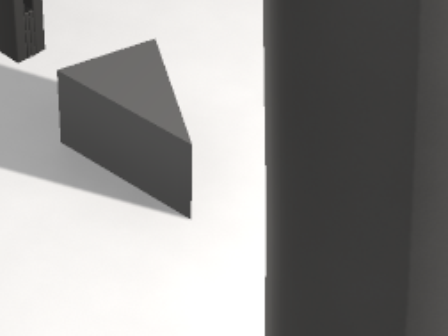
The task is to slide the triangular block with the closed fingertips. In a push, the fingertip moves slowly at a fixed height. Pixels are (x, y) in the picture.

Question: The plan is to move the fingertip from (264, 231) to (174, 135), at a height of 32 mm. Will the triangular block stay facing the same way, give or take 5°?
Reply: Yes.
